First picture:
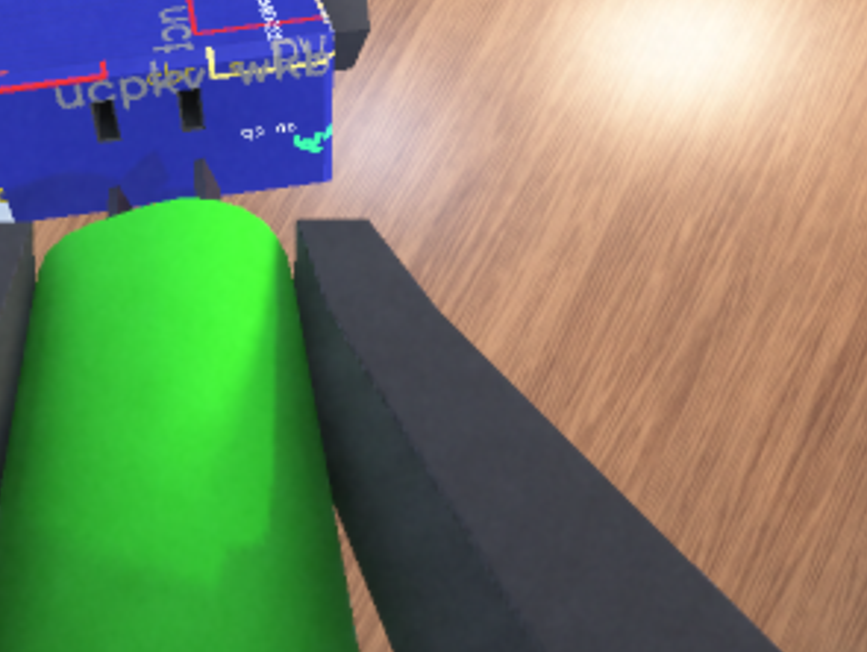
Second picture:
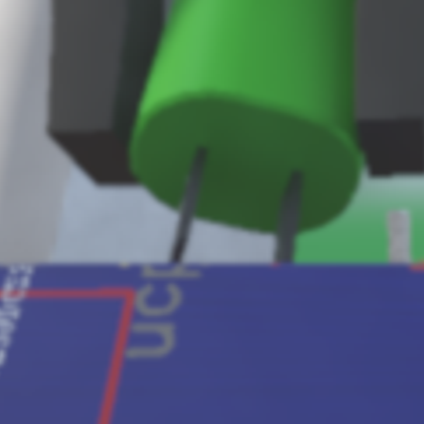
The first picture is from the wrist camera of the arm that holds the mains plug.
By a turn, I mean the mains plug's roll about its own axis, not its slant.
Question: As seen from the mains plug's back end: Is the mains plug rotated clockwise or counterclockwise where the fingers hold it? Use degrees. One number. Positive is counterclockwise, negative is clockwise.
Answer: 23.3
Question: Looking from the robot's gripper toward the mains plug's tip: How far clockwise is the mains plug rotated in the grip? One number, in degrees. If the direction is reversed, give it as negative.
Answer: -23.3
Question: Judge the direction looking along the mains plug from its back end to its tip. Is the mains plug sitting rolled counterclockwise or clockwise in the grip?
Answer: Counterclockwise
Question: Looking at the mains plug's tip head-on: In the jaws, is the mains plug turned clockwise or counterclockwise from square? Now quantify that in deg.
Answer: Clockwise, 23.3°
